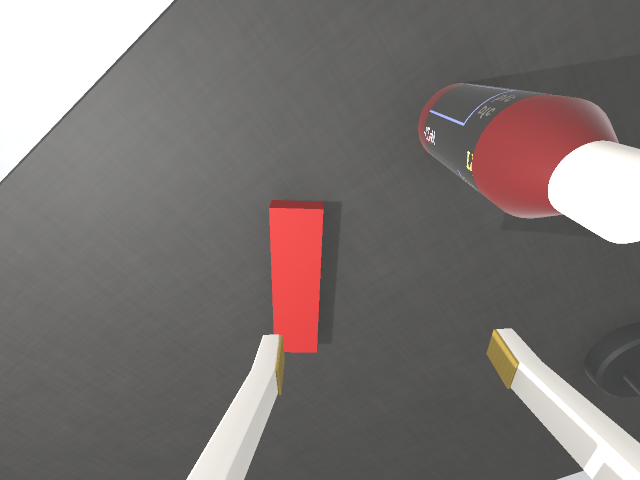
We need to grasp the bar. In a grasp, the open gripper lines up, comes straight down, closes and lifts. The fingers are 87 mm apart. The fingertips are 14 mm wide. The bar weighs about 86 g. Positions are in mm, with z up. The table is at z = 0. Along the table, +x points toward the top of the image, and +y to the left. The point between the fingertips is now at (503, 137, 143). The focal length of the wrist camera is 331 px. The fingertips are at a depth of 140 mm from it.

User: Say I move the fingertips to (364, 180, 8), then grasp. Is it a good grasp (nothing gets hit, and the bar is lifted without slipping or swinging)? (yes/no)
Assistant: yes

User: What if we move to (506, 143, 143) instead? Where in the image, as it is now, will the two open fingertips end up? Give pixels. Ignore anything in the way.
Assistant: (270, 341) and (478, 335)

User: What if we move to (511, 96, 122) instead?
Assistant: (376, 298) and (561, 294)
